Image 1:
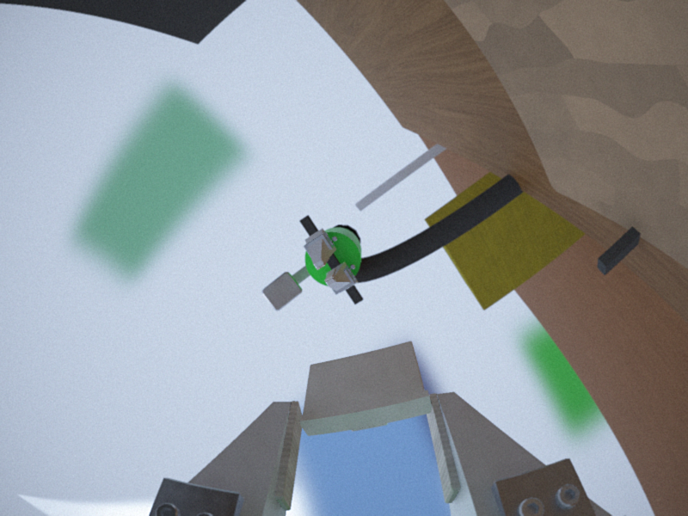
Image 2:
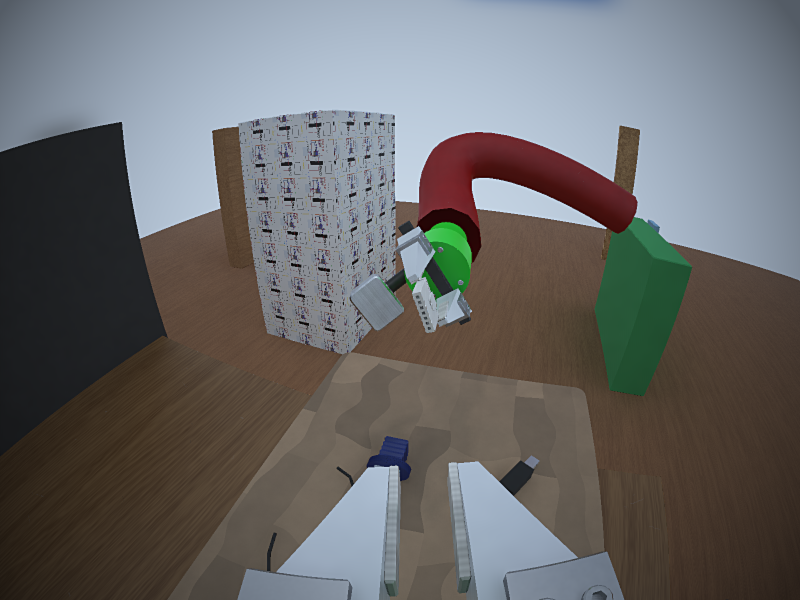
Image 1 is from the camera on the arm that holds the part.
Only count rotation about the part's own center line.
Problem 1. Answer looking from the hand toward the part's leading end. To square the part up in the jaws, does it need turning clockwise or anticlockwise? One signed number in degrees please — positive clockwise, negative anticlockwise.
13
